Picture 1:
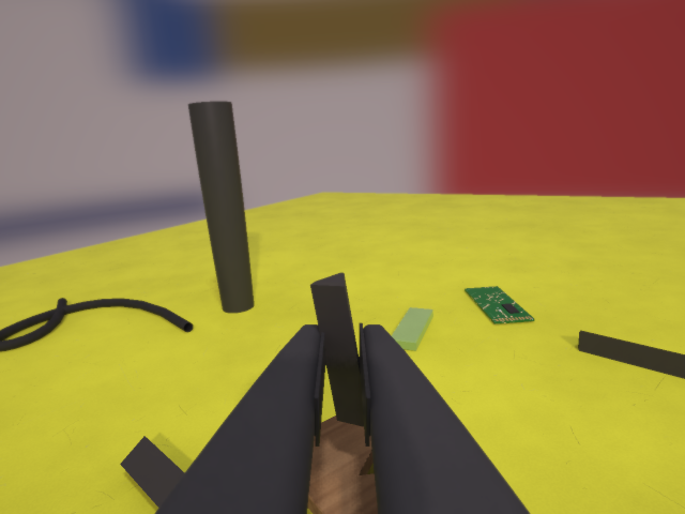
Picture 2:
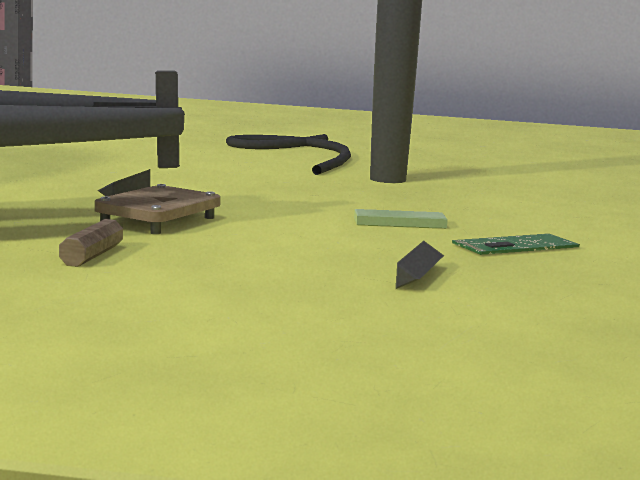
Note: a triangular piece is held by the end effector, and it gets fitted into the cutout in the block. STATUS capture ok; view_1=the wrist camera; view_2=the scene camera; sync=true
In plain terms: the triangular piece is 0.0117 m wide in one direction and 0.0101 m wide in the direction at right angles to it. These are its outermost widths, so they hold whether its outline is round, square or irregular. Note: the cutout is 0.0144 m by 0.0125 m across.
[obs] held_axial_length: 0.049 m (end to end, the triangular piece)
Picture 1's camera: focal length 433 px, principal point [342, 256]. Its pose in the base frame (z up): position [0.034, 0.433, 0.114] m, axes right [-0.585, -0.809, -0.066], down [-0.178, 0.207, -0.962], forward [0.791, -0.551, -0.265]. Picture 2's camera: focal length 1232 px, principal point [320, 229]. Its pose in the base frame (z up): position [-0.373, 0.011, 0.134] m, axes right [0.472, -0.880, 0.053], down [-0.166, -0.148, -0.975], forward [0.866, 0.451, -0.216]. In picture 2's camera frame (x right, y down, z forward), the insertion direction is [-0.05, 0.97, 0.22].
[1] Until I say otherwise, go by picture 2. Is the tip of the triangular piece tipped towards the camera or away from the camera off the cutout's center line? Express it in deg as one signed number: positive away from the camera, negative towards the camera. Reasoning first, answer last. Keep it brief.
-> If it were straight, the triangular piece would be seen about 80° from end-on
It's seen about 85° from end-on
Its rear end leans 85 - 80 = 5° away from the camera, so its tip points towards the camera
Answer: -5

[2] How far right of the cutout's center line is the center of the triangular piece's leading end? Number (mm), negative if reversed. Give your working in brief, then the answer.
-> Tip at [166, 167], cutout at [164, 198]
Gap along the axis ≈ 14.7 mm
Pushed straight in, it lands at [165, 196]
Its miss has a component of 1.1 px right
Scale that way ≈ 2.01 px/mm
Offset = 1.1 / 2.01 = 0.5 mm
Answer: 0.5

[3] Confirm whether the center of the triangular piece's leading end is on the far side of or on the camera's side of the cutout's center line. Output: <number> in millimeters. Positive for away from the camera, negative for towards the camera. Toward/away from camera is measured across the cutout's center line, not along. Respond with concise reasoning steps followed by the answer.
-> Picture 2: tip at [166, 167], cutout at [164, 198]
Picture 1: tip at [358, 419], cutout at [378, 462]
Let g be the gap along the axis, d the offset away from picture 2's camera, and s the offset to the right in picture 2
s ≈ 0.5 mm
In picture 2 it looks 15.6 mm out along the axis: 0.98 g + 0.2 d = 15.6
In picture 1 it looks -5.8 mm across the axis (right is positive): -0.96 d + 0.29 s = -5.8
Solving: g = 14.7 mm, d = 6.2 mm
Answer: 6.2

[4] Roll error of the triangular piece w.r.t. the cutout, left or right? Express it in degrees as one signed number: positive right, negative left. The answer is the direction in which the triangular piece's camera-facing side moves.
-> -36

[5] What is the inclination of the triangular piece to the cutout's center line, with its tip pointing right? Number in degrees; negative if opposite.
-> 3
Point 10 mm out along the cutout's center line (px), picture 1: [377, 436]
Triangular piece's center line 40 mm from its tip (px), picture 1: [337, 305]
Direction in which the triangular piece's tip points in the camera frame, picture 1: [0.16, 0.95, 0.28]
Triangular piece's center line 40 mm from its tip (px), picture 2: [164, 87]
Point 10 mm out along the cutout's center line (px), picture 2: [165, 179]
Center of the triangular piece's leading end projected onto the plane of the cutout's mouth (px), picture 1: [360, 458]
